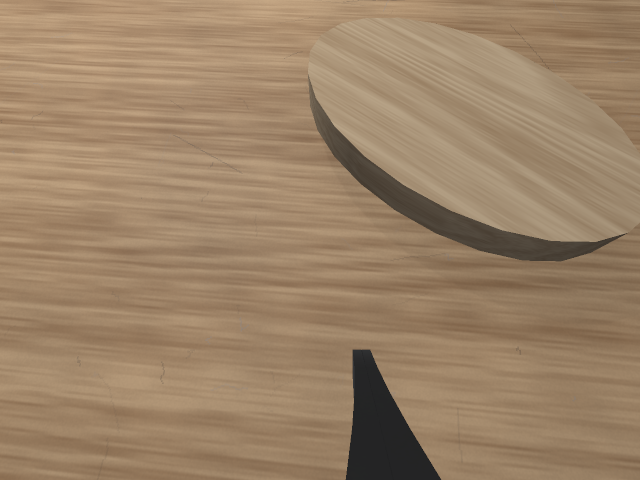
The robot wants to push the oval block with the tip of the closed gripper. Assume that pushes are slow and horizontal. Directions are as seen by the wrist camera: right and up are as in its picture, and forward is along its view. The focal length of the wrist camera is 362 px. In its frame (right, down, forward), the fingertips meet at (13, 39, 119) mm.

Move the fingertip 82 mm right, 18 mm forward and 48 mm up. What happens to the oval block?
It slides, and turns counterclockwise by about 15° (seen from above).
